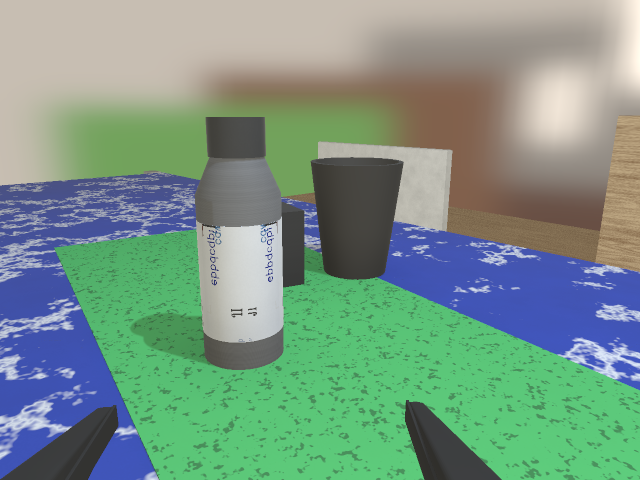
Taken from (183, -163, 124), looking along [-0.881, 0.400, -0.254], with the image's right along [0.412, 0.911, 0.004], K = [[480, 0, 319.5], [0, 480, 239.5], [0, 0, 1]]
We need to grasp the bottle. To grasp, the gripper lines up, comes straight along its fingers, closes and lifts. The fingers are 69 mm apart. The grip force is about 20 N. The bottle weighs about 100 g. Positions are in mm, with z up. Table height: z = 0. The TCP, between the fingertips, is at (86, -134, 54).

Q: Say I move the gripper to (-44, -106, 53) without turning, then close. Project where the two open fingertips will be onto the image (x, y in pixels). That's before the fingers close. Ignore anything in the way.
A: (167, 259) and (306, 258)

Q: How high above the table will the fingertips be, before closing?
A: 53 mm

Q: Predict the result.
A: It's held firmly, and lifts cleanly.
